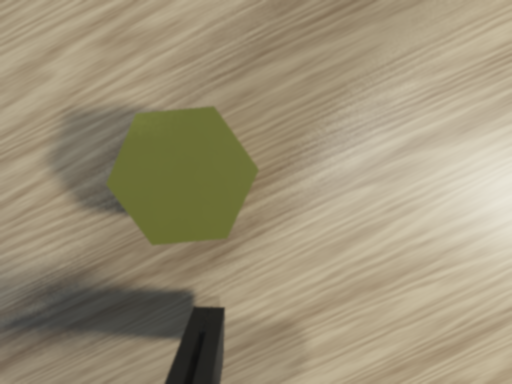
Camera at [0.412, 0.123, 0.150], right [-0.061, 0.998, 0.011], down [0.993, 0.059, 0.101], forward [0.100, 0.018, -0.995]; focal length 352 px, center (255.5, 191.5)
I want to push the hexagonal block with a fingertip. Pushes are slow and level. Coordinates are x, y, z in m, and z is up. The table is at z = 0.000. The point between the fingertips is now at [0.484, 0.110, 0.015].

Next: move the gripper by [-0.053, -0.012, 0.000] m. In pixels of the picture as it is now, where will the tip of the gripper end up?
[184, 201]

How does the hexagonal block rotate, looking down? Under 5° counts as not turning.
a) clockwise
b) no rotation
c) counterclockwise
a

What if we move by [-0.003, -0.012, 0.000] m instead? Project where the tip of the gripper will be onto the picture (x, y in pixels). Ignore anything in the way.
[178, 324]

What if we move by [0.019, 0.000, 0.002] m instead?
[206, 381]

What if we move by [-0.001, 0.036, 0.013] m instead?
[304, 353]
